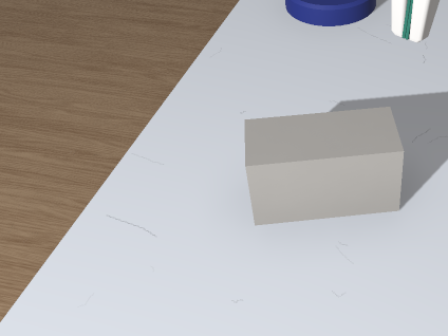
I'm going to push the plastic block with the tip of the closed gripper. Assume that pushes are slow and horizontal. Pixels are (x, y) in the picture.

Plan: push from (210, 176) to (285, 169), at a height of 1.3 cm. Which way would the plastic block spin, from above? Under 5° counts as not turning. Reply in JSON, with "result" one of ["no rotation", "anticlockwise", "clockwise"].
{"result": "clockwise"}
